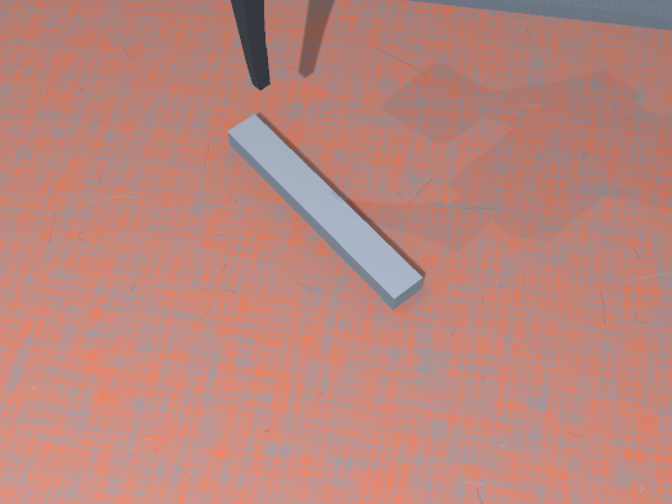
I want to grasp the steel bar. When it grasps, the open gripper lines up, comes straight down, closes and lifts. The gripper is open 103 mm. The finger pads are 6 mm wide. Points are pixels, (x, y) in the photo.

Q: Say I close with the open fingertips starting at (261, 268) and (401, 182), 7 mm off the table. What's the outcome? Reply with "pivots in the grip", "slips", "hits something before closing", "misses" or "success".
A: success
